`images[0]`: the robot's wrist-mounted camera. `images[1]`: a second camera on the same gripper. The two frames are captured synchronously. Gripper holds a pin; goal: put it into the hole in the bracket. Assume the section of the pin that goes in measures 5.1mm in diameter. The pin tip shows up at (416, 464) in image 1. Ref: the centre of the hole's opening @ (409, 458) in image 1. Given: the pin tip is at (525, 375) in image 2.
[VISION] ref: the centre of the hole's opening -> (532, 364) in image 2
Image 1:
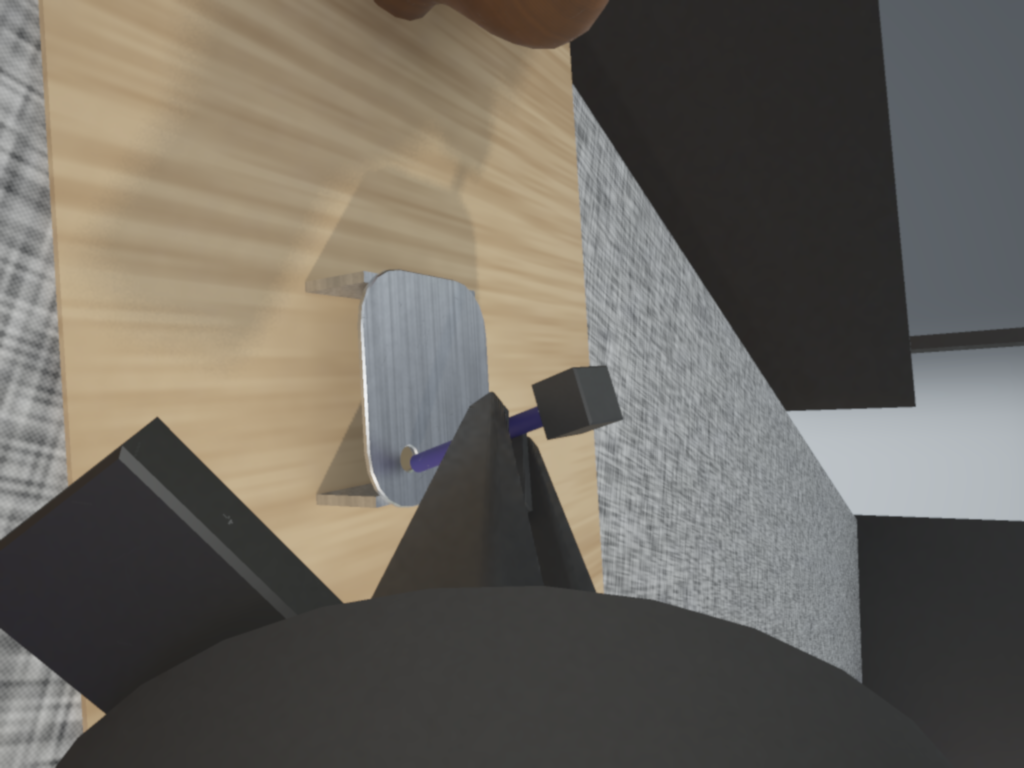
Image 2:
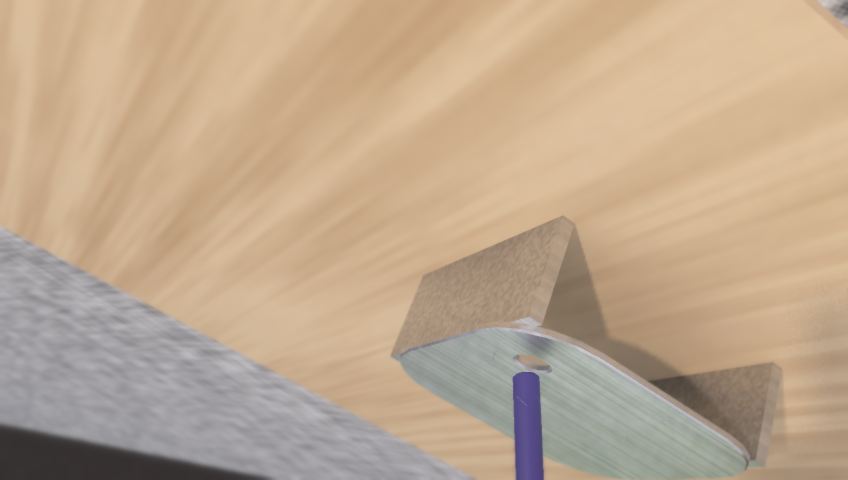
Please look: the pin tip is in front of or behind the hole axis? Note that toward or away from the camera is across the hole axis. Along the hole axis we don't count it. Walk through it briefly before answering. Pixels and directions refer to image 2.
Image 2: tip at (525, 375), hole at (532, 364)
Image 1: tip at (416, 464), hole at (409, 458)
Let g be the gap along the axis, d the offset away from image 2's camera, and s the offset to the right in image 2
s ≈ -0.5 mm
In image 2 it looks 2.5 mm out along the axis: 0.93 g + 0.37 d = 2.5
In image 1 it looks 1.5 mm across the axis (down is positive): -0.62 d - 0.79 s = 1.5
Solving: g = 3.4 mm, d = -1.8 mm
=> In front
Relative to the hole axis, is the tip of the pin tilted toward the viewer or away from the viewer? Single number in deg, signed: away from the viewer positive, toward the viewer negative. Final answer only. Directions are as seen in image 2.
1
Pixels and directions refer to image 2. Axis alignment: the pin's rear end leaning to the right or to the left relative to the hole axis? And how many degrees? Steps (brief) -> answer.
Tip at (525, 375)
10 mm back along its center line: (527, 426)
If it were straight, that would be at (510, 423)
The difference has a component of 17.6 px to the right
At about 5.46 px/mm, that's 17.6 / 5.46 = 3.2 mm
Its rear end leans asin(3.2 / 10) = 19° that way, so its tip points to the left
=> Right, 19°
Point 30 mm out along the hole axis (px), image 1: (500, 458)
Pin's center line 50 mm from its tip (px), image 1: (549, 412)
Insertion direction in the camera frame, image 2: [0.34, -0.83, 0.45]
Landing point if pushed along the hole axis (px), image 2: (531, 360)
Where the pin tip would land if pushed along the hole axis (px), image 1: (407, 463)
